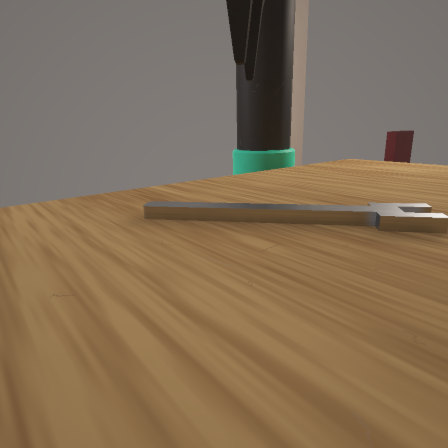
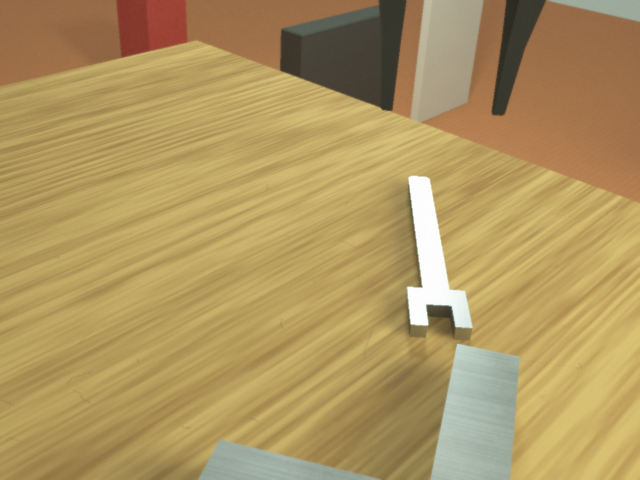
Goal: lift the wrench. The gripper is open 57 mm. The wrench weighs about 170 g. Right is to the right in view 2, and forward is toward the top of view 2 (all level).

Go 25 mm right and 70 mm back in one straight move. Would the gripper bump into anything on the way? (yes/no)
no
